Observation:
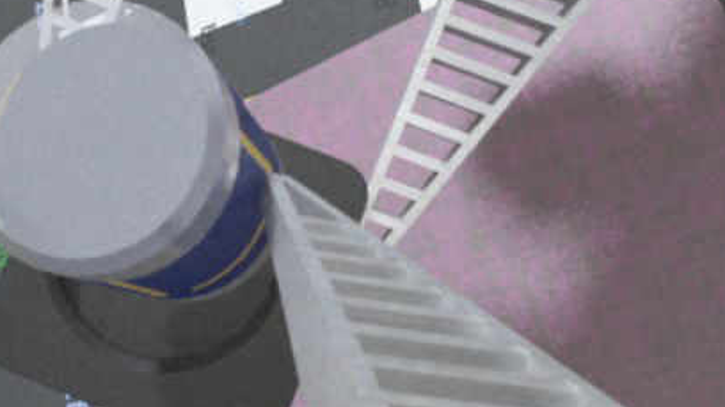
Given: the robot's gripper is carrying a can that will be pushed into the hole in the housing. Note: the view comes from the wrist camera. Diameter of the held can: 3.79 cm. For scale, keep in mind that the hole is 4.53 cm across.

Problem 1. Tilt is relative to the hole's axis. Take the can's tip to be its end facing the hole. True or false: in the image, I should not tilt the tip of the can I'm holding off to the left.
False

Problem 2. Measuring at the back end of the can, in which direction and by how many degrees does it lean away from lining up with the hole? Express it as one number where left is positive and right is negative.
+11°

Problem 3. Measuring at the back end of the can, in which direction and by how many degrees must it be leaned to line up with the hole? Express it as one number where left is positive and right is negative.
-11°

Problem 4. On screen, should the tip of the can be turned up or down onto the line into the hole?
up

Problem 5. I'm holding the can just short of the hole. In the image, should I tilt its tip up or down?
Up

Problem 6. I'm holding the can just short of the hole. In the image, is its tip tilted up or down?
Down

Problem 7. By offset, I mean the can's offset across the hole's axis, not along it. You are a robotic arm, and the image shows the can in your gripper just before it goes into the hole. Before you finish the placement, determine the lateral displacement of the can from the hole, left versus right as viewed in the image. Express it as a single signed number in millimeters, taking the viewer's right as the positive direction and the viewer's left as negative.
+5.6 mm

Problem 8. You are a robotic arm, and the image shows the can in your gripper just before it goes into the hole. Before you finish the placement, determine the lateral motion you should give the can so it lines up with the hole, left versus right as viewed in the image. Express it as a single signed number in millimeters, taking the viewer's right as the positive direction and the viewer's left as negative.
-5.6 mm

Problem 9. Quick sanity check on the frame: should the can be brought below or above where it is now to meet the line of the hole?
Below
